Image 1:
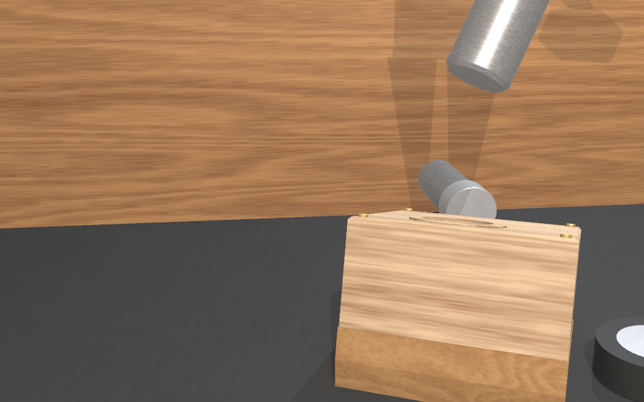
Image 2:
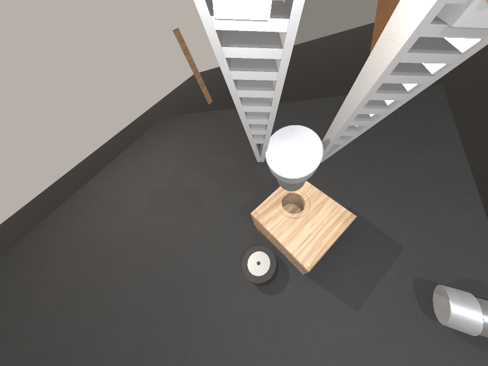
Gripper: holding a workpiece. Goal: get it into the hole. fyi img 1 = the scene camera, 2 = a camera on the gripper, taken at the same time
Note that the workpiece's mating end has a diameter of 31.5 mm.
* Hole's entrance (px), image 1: x=457, y=220
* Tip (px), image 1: x=475, y=79
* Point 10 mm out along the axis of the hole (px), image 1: x=459, y=199
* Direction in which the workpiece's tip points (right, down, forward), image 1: [-0.42, 0.90, -0.04]
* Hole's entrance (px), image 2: x=293, y=203
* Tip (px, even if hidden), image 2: x=291, y=178
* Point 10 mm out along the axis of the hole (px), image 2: x=293, y=200
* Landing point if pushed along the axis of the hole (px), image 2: x=288, y=201
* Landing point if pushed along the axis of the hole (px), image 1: x=462, y=221
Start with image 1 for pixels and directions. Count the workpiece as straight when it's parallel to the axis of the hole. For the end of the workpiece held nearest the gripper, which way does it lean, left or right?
right
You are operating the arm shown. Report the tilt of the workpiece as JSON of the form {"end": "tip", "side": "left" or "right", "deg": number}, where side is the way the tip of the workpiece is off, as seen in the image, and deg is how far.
{"end": "tip", "side": "left", "deg": 19}
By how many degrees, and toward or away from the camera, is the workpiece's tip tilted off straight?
9 degrees, toward the camera.
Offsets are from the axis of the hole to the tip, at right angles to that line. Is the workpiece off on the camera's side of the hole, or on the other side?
the camera's side
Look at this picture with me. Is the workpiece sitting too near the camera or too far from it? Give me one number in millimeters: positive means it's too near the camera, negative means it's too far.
+7.4 mm
